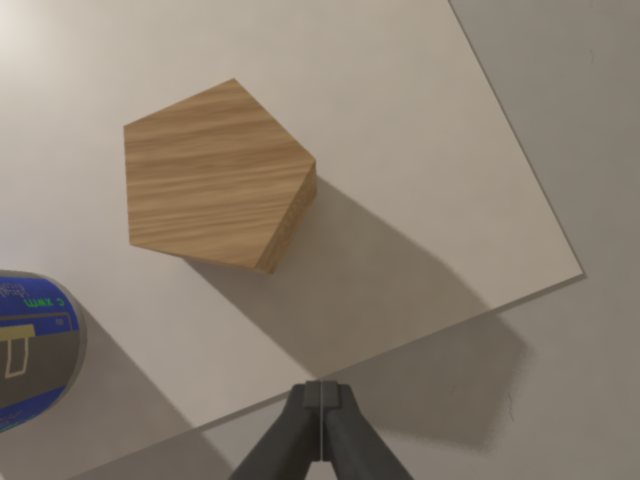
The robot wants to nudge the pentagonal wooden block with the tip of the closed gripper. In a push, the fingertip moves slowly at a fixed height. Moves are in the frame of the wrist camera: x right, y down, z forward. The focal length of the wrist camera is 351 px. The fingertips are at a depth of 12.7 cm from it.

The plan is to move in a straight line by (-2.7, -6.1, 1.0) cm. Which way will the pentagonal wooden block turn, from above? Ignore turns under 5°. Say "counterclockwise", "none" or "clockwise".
none
